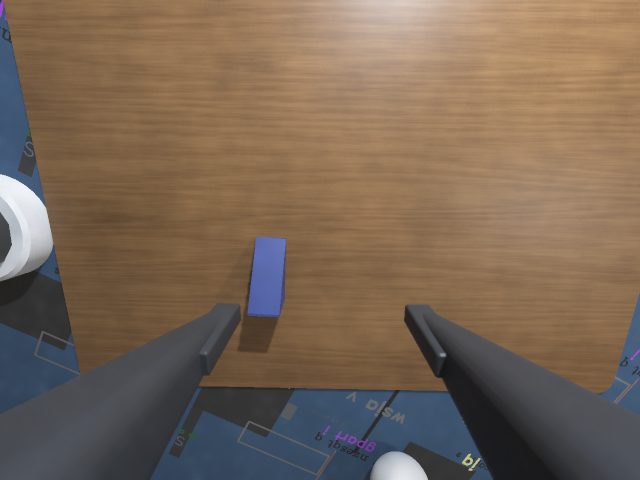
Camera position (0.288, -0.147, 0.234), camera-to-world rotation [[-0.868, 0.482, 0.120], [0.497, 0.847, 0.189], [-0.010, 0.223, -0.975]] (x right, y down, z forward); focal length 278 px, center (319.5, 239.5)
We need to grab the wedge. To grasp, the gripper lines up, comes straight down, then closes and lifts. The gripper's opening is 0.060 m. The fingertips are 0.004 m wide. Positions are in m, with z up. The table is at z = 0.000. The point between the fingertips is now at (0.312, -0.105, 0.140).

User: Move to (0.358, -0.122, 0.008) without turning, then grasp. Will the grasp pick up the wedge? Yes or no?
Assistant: No

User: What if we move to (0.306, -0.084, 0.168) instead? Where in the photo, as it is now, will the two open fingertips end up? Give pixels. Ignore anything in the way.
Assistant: (272, 408) and (485, 410)

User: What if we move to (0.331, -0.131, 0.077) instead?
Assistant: (220, 240) and (323, 240)

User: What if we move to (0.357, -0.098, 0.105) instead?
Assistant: (194, 329) and (310, 330)

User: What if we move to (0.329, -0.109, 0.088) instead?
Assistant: (238, 274) and (346, 275)
